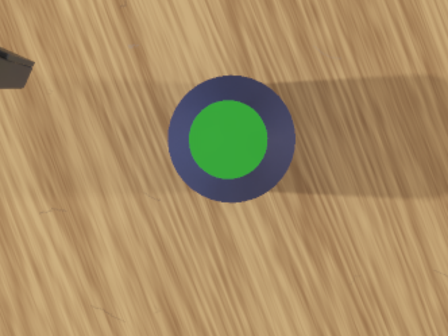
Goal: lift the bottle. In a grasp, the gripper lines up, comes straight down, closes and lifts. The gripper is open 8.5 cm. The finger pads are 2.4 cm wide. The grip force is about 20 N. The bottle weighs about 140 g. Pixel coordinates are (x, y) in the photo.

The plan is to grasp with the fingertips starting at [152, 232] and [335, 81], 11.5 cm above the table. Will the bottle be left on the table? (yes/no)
no
